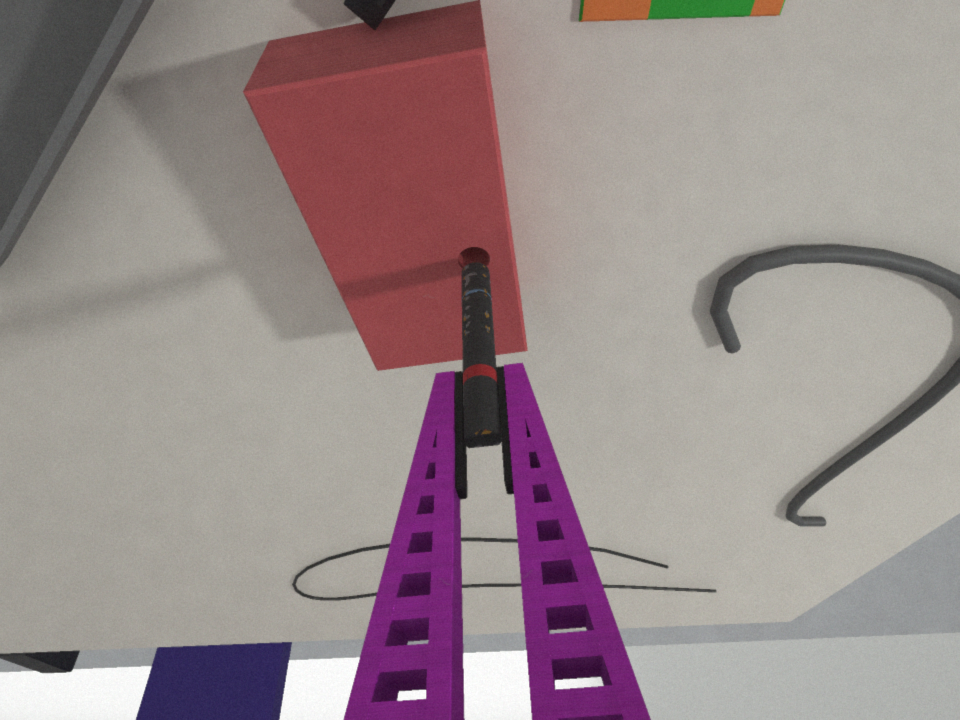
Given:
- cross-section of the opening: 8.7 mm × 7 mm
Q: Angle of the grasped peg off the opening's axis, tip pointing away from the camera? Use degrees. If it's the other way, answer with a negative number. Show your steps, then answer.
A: If it were straight, the grasped peg would be seen about 41° from end-on
It's seen about 38° from end-on
Its rear end leans 41 - 38 = 3° nearer to the camera, so its tip points further from the camera
=> 3
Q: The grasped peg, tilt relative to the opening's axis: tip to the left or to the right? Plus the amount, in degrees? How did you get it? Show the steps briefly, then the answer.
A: Tip at (475, 273)
50 mm back along its center line: (482, 426)
If it were straight, that would be at (484, 433)
The difference has a component of 1.5 px to the left
At about 4.84 px/mm, that's 1.5 / 4.84 = 0.3 mm
Its rear end leans asin(0.3 / 50) = 0° that way
=> 0 degrees
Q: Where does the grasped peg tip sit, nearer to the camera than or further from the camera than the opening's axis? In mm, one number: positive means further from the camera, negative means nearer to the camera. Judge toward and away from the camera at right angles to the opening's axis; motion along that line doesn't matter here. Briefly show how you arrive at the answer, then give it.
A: Tip at (475, 273), opening at (473, 259)
Gap along the axis ≈ 3.7 mm
Pushed straight in, it lands at (475, 264)
Its miss has a component of 5.0 px further from the camera
Scale that way ≈ 2.88 px/mm
Offset = 5.0 / 2.88 = 1.7 mm
=> 1.7
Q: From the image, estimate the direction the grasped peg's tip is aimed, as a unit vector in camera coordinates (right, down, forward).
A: [-0.03, -0.73, 0.68]
